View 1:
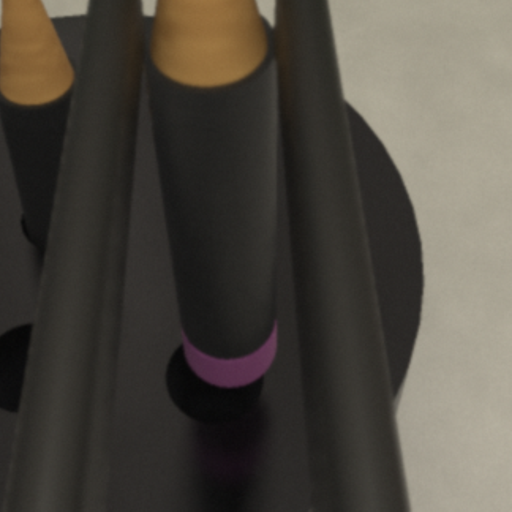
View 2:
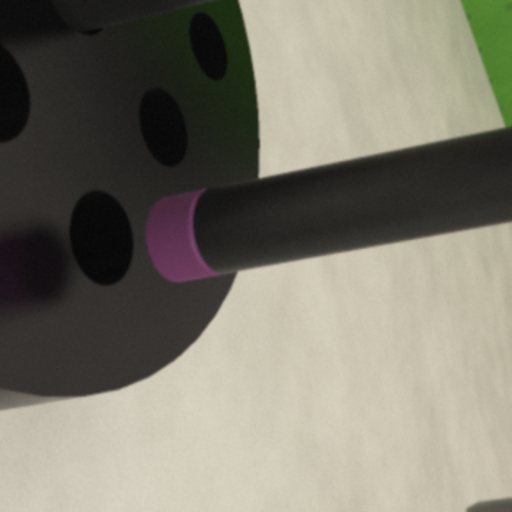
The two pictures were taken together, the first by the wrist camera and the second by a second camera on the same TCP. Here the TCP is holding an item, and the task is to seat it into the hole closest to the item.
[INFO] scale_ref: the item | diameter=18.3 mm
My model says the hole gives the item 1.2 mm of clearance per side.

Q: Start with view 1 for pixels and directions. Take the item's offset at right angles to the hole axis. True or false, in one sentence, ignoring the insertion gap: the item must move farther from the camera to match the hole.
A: True, it must move farther from the camera.
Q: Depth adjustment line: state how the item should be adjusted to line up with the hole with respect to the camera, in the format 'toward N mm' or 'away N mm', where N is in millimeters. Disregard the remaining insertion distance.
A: away 1.3 mm
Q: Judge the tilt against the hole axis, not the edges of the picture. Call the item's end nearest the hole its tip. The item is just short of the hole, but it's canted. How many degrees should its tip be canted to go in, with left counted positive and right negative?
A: +2°
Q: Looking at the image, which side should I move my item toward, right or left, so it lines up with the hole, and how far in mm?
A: Left, 3.2 mm
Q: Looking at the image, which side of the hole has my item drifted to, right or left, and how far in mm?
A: Right, 3.2 mm
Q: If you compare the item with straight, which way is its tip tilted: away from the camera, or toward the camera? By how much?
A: Away from the camera, 3 degrees
